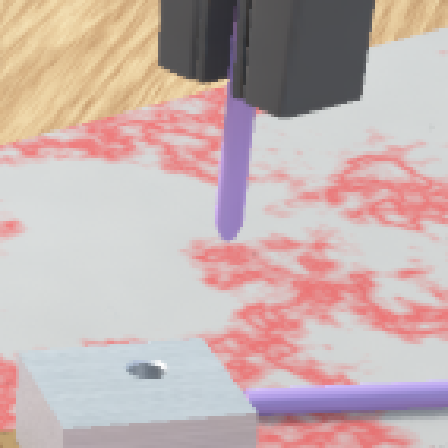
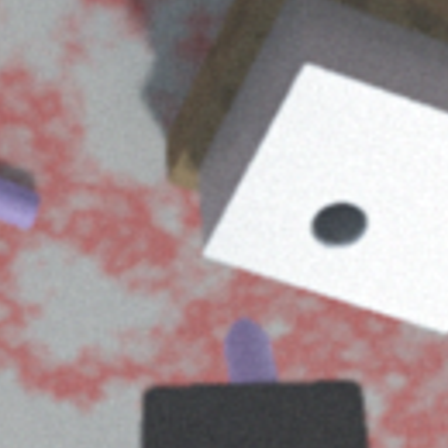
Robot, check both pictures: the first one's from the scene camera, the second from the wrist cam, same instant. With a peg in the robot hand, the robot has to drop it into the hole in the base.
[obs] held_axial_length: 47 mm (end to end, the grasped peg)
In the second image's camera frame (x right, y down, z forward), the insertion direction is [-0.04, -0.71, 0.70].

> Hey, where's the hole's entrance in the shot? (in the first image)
[147, 368]
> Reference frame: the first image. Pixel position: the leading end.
[227, 236]
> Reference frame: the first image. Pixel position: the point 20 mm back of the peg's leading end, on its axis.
[238, 129]
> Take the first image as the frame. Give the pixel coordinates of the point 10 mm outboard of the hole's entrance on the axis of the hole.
[149, 313]
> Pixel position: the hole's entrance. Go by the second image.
[339, 225]
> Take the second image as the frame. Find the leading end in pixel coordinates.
[243, 328]
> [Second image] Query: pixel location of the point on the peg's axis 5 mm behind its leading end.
[249, 356]
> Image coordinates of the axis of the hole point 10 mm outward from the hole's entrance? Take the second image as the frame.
[348, 281]
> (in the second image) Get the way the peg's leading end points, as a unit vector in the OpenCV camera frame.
[-0.08, -0.62, 0.78]
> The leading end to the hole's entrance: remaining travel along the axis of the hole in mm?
22.2 mm
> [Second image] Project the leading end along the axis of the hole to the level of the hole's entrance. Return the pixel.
[231, 197]
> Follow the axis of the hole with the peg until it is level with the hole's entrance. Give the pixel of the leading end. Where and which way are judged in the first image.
[221, 360]
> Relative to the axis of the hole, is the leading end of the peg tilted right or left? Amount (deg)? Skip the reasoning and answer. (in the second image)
Left, 4°
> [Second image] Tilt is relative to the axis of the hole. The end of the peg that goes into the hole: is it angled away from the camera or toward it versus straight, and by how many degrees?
Away from the camera, 7°
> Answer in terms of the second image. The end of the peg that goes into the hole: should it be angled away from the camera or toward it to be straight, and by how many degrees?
Toward the camera, 7°
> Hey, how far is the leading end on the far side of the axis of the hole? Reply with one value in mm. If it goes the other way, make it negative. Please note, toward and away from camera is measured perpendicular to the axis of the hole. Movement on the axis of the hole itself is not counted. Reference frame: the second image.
-6.0
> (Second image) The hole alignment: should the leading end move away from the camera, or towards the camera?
Away
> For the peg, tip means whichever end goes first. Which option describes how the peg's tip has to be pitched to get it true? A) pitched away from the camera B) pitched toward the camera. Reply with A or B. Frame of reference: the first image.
B
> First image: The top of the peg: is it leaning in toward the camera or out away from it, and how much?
In toward the camera, 7 degrees
